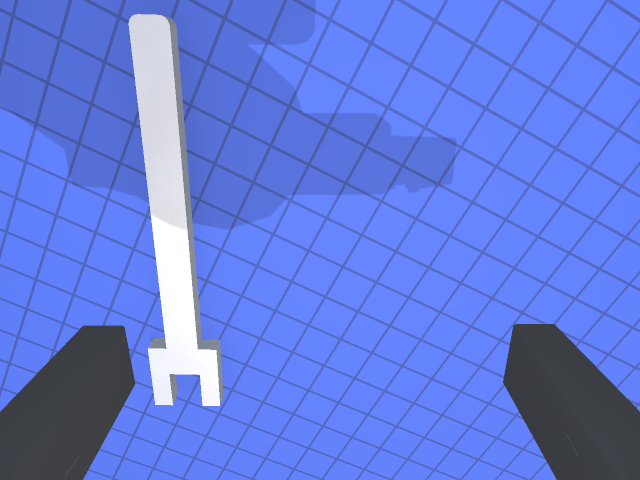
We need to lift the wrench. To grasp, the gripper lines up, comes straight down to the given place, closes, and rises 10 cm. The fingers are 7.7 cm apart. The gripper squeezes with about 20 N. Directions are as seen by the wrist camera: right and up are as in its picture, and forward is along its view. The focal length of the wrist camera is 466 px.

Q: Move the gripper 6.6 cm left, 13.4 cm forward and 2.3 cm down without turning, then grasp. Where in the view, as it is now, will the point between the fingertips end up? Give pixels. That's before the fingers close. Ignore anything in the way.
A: (186, 333)

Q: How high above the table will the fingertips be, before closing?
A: 0.7 cm

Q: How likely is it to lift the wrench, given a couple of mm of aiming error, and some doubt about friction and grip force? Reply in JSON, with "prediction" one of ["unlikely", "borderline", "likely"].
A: {"prediction": "likely"}

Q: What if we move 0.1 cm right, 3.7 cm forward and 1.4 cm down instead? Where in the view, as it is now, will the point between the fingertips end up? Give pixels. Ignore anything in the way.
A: (323, 374)

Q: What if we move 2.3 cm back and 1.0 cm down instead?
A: (319, 459)
